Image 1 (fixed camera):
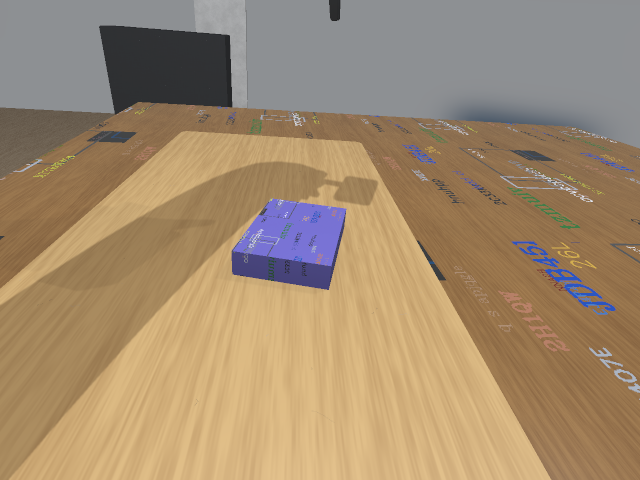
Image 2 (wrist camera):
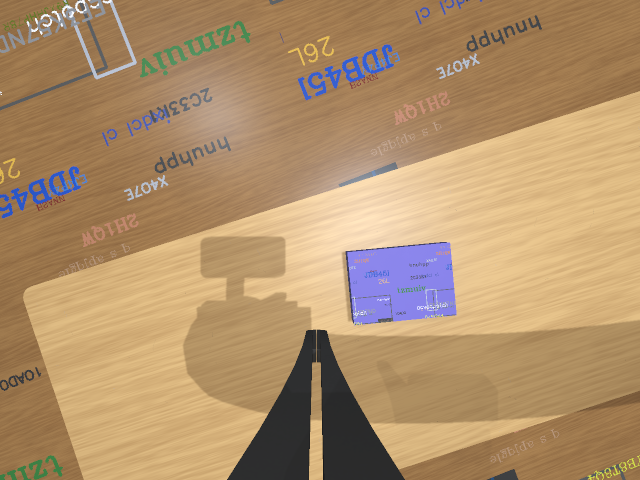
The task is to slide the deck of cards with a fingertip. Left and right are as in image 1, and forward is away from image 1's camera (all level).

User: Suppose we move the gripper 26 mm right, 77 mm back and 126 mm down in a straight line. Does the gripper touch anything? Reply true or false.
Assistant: false
